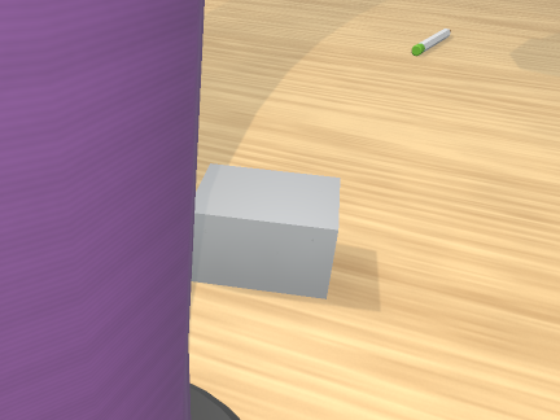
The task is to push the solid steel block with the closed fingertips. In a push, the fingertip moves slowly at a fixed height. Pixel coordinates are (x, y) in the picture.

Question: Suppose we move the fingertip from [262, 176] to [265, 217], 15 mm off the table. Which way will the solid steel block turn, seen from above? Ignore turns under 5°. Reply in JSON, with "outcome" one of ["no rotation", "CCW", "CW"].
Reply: {"outcome": "no rotation"}
